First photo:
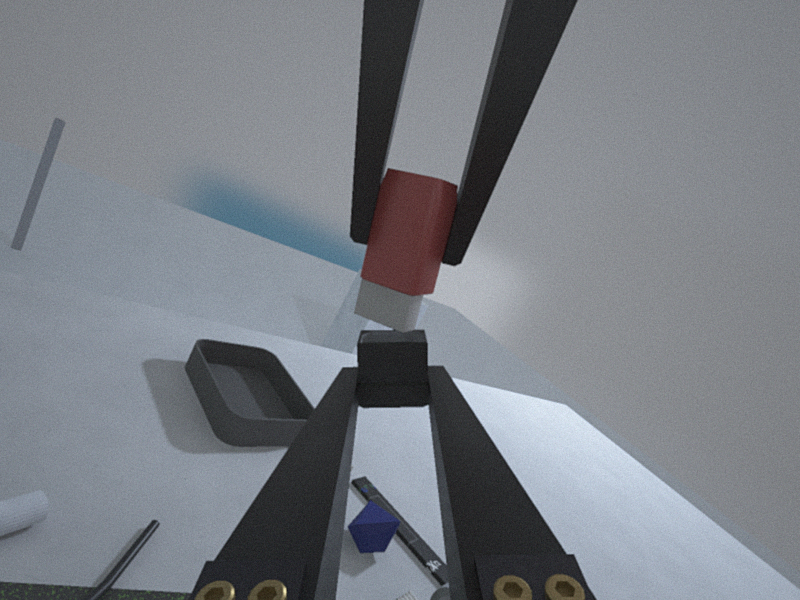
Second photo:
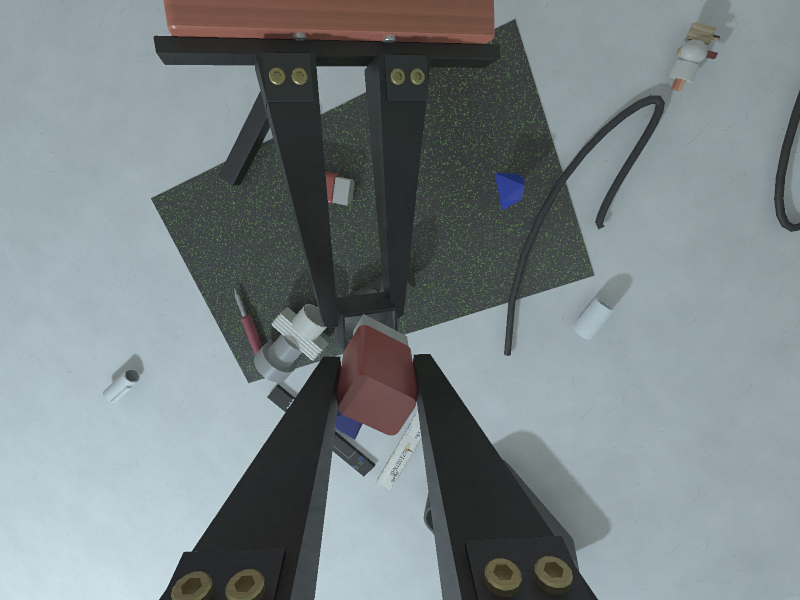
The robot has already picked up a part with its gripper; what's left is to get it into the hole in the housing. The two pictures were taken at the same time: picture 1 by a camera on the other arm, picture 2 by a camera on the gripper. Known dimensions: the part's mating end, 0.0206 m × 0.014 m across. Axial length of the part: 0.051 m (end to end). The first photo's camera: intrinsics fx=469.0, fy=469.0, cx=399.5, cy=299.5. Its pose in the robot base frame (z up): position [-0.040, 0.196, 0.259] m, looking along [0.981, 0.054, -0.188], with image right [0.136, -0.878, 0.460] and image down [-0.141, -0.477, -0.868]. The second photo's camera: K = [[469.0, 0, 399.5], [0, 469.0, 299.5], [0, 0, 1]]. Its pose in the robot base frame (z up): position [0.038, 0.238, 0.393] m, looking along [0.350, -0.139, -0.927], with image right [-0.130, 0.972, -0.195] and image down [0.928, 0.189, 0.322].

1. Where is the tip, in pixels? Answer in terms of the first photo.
(388, 321)
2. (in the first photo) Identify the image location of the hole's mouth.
(392, 335)
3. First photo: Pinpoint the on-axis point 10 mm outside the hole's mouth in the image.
(392, 308)
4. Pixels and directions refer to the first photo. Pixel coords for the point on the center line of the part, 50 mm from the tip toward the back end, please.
(422, 180)
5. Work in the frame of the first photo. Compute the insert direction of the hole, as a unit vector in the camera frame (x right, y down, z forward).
[0.01, 0.98, 0.20]
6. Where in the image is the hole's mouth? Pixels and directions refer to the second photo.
(370, 330)
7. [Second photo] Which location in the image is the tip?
(377, 338)
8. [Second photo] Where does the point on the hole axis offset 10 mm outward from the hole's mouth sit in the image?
(376, 339)
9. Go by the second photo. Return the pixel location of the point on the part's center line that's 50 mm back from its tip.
(377, 404)
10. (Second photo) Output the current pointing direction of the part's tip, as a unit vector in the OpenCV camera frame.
[-0.05, -0.34, 0.94]
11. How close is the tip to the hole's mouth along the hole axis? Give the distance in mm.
5 mm
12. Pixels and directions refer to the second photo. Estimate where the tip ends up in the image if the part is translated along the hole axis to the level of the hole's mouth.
(374, 334)
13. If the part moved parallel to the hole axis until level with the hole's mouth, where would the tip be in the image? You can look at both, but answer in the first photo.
(388, 334)
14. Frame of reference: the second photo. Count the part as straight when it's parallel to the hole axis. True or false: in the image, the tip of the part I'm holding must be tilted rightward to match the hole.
False
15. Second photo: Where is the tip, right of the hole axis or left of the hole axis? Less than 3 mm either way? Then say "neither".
neither
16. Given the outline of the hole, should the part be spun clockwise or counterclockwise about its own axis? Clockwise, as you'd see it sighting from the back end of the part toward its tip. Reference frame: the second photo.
counterclockwise
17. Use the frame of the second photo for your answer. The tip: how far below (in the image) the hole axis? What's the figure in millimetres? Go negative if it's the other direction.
2
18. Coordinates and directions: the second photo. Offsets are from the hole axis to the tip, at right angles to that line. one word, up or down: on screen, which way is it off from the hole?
down
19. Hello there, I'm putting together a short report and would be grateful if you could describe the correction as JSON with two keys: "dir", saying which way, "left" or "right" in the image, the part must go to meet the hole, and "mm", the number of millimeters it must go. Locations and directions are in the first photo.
{"dir": "right", "mm": 1}
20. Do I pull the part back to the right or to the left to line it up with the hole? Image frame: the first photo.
right
